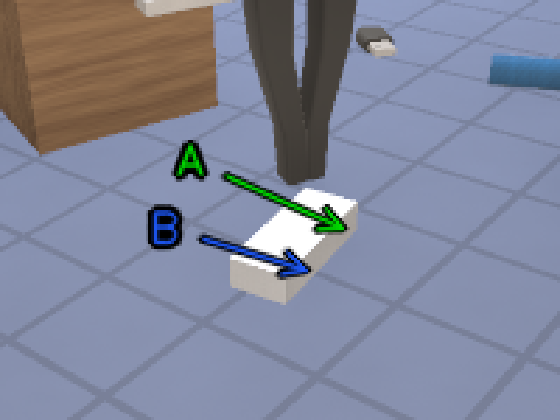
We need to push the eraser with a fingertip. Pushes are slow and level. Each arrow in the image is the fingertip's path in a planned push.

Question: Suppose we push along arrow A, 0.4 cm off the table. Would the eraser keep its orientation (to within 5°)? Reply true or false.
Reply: false
